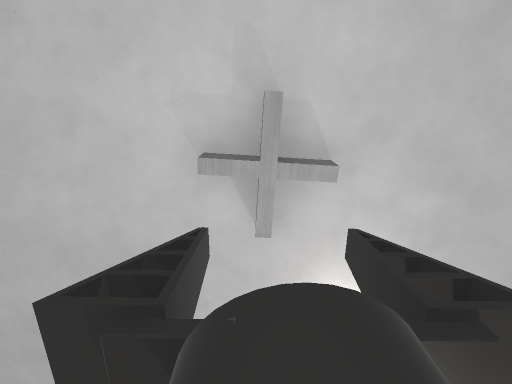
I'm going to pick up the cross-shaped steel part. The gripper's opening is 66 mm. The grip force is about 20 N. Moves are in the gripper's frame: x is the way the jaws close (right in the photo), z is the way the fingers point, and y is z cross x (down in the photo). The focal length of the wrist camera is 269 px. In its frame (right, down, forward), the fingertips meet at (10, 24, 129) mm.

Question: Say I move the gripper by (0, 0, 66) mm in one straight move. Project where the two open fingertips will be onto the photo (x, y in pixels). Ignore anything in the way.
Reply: (225, 198) and (317, 199)

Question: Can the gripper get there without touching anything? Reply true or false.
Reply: true

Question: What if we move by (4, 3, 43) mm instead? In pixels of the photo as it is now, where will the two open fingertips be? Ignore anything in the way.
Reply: (227, 214) and (330, 215)

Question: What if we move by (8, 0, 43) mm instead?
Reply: (233, 209) and (337, 210)

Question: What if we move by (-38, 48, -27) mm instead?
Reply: (117, 369) and (267, 371)

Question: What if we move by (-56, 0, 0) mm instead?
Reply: (93, 240) and (230, 242)
